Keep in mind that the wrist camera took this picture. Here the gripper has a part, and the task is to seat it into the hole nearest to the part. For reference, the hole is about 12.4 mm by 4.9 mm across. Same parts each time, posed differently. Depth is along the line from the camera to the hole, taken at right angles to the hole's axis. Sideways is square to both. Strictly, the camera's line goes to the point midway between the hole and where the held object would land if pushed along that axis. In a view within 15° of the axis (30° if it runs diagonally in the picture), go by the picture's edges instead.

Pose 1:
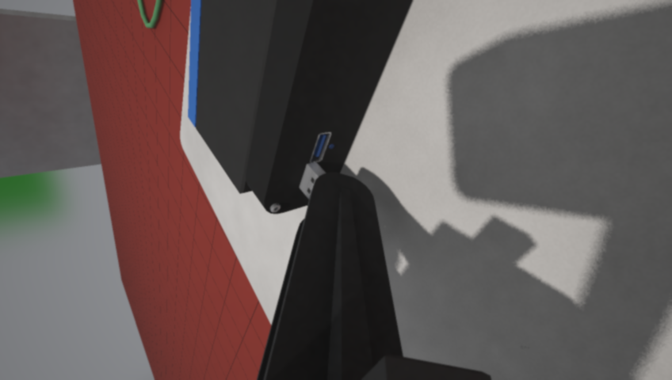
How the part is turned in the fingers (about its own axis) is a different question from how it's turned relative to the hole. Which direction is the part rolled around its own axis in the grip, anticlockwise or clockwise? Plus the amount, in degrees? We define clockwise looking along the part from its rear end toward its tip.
0 degrees
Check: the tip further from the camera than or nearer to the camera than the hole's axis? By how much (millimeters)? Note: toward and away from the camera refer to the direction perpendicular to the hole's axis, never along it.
Further, 7.0 mm

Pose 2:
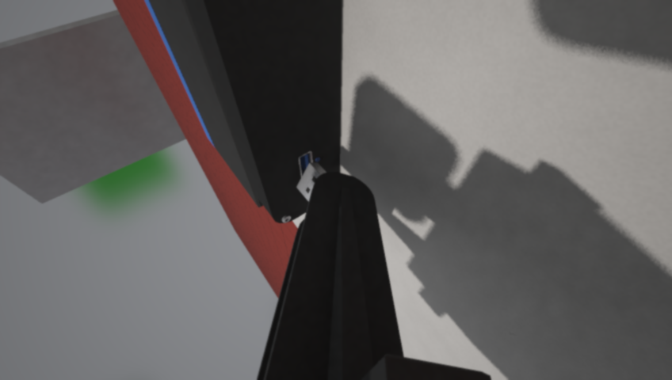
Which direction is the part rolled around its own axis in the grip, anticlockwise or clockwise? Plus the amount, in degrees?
Clockwise, 12 degrees

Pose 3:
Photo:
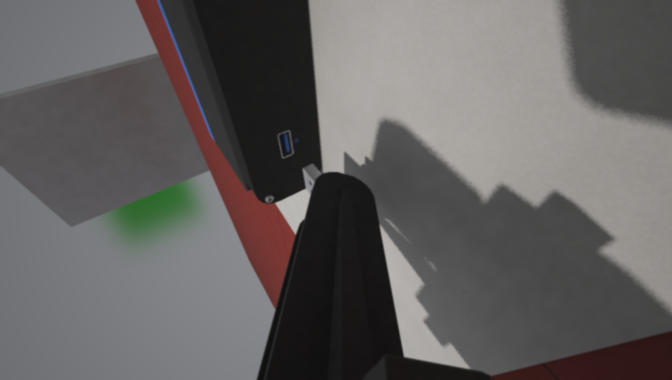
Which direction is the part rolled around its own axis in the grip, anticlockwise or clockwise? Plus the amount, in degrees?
Anticlockwise, 22 degrees

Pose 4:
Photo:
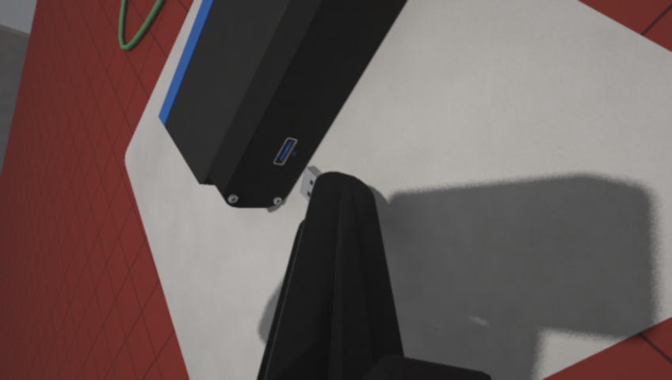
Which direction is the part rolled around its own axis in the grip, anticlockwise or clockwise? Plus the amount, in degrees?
0 degrees
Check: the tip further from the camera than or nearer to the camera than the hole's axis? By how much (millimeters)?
Nearer, 1.8 mm

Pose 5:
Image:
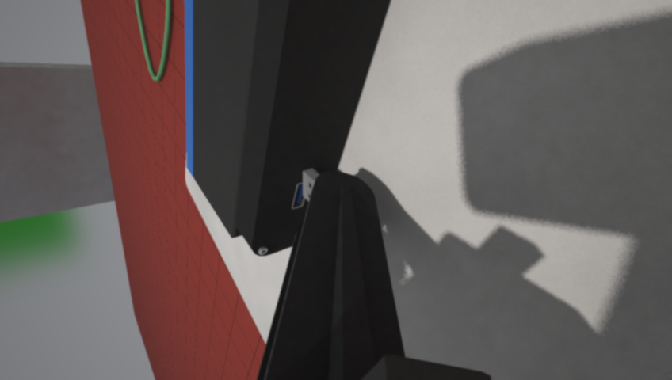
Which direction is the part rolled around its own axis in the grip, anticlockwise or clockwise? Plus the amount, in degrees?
Anticlockwise, 10 degrees
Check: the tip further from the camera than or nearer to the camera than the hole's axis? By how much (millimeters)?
Nearer, 4.5 mm

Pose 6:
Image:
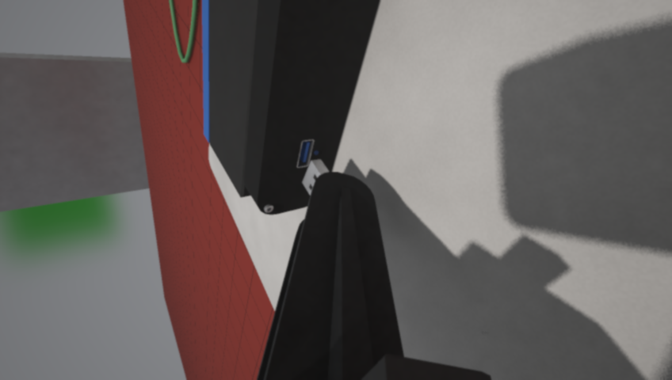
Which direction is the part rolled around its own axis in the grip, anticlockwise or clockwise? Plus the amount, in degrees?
0 degrees
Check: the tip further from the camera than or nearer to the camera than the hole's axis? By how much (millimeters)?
Nearer, 2.9 mm

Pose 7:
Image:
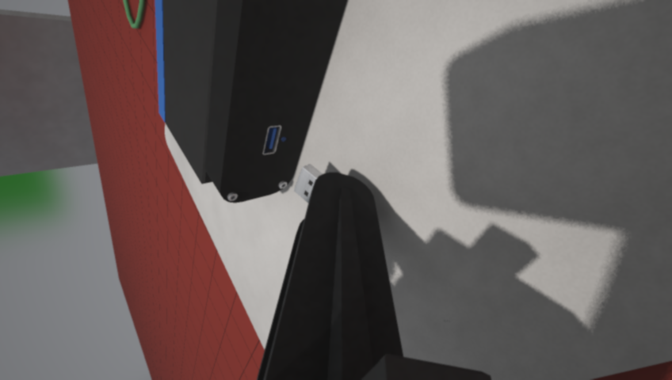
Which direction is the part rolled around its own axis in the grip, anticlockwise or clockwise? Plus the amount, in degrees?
Clockwise, 2 degrees
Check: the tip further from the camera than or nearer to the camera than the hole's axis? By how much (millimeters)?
Further, 4.2 mm

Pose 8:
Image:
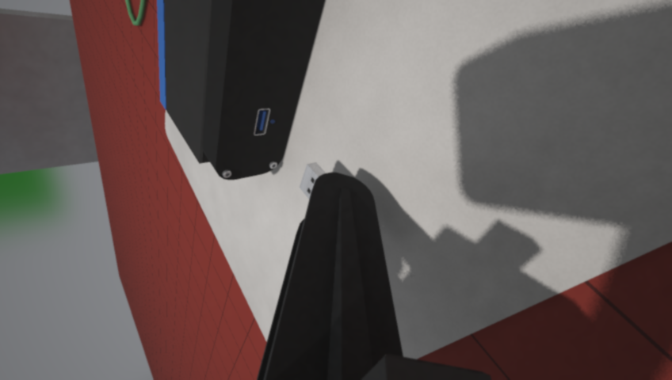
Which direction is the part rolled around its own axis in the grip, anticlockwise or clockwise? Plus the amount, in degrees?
0 degrees
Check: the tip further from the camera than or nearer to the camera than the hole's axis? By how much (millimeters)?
0.0 mm
